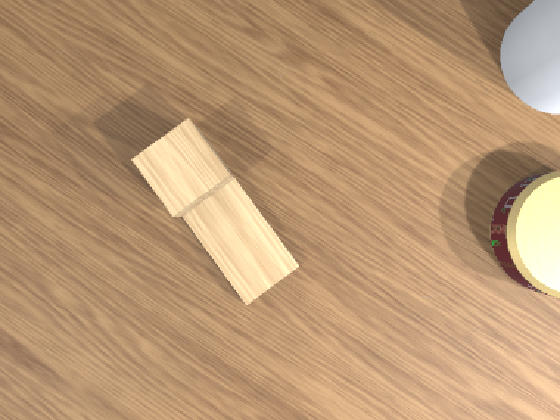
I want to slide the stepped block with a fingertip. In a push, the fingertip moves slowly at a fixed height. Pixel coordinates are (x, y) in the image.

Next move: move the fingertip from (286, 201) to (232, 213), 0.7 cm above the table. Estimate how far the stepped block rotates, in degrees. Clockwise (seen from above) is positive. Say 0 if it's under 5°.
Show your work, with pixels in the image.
In the image, it goes mostly left.
The center of mass is at (202, 190).
The push's line passes below the center of mass.
Pushing left, below the center of mass, turns it clockwise.
Answer: 22
